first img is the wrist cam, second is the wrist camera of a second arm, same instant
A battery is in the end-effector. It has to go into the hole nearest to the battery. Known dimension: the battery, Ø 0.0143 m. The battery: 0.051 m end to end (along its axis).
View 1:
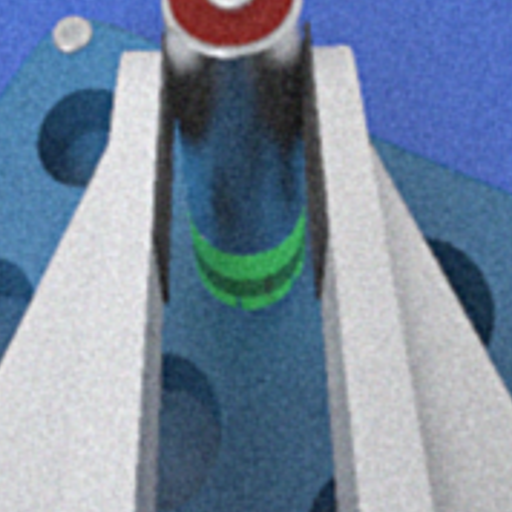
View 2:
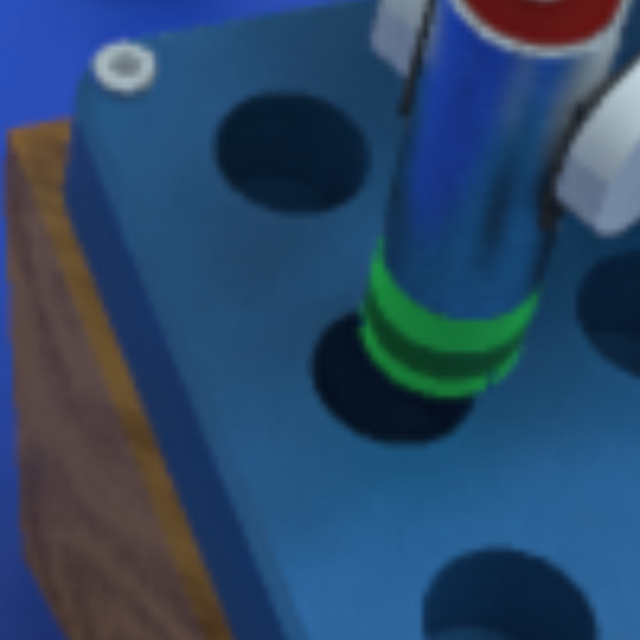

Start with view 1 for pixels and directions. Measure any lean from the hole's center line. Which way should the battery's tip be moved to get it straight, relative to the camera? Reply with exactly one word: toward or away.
away
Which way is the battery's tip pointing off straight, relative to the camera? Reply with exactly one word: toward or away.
toward
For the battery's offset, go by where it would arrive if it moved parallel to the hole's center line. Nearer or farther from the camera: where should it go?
farther
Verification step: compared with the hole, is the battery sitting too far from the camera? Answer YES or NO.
NO
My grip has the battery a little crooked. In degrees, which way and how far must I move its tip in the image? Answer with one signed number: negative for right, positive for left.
2°
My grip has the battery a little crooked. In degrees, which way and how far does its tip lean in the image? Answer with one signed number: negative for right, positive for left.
-2°
